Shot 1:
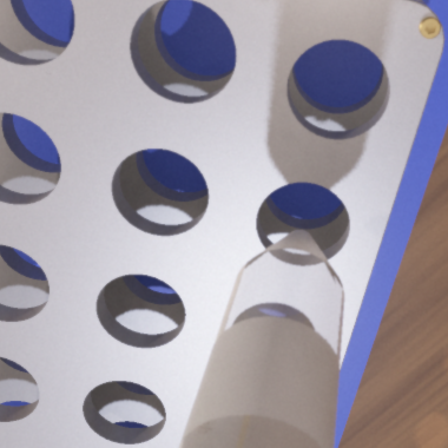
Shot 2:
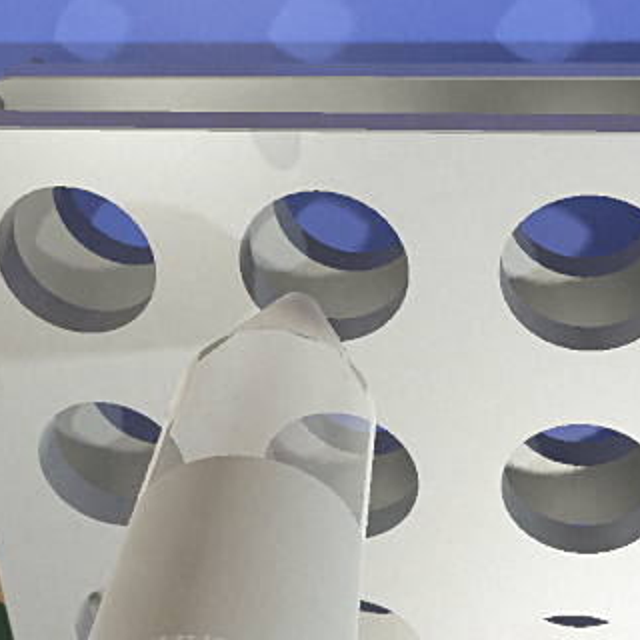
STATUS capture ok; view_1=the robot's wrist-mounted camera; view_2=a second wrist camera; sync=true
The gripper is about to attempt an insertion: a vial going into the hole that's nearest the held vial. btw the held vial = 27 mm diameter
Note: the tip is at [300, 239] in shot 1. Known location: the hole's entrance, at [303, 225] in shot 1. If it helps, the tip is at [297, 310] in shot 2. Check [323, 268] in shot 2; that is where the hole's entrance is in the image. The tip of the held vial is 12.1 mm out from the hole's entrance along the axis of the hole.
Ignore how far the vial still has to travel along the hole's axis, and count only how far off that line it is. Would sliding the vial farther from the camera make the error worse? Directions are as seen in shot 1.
No
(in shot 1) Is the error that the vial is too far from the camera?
No
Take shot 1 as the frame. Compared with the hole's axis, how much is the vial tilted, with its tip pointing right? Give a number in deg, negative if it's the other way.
3
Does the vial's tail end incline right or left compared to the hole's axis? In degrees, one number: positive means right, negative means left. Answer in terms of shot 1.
-3
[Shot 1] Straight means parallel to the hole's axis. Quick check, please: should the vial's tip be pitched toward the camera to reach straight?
No
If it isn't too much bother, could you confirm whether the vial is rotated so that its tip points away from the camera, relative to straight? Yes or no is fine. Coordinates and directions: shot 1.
No
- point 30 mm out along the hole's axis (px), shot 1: [297, 281]
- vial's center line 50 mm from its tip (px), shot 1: [273, 374]
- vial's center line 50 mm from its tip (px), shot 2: [243, 559]
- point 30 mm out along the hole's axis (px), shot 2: [282, 375]
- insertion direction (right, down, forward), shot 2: [0.14, -0.41, 0.90]
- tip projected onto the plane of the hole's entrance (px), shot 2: [313, 271]
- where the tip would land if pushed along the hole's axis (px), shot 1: [302, 219]
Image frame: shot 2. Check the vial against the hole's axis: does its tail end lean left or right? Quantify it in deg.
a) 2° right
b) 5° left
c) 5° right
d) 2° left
c
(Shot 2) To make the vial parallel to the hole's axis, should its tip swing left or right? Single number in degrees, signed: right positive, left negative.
5
